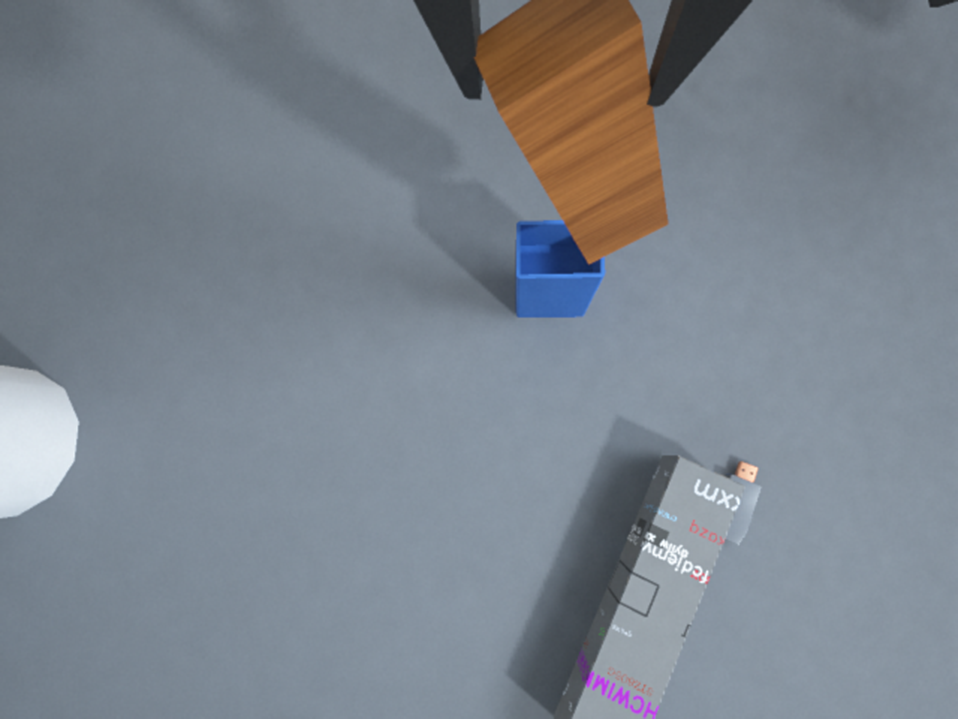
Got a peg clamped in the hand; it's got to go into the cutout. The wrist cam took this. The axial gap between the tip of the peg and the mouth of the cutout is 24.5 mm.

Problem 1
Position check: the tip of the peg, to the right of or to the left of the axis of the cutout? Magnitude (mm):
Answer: Right, 15.9 mm
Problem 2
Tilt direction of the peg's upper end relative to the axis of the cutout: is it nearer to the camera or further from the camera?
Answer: Nearer
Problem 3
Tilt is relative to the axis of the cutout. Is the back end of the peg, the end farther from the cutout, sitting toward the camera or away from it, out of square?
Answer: Toward the camera
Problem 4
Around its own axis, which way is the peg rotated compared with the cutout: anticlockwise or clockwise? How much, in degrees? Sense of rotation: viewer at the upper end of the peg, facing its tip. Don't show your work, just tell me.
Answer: Anticlockwise, 21°
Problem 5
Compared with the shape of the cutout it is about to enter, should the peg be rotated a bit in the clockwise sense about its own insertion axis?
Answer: Yes
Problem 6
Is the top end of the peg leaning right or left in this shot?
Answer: Left.
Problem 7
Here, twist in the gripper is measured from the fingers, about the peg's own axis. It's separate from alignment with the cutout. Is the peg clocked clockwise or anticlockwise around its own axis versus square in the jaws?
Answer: Anticlockwise
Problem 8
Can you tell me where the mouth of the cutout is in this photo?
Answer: (560,248)
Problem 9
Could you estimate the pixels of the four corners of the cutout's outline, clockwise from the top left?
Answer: (520,224), (599,222), (601,273), (520,274)
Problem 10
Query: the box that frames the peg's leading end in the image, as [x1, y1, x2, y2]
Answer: [569, 180, 668, 264]
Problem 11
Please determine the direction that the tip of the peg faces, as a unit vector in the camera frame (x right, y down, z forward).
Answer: [0.39, 0.15, 0.91]
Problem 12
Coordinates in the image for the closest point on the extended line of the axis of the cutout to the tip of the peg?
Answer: (566,220)
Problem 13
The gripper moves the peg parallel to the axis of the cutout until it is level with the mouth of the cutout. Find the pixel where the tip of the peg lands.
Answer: (604,251)
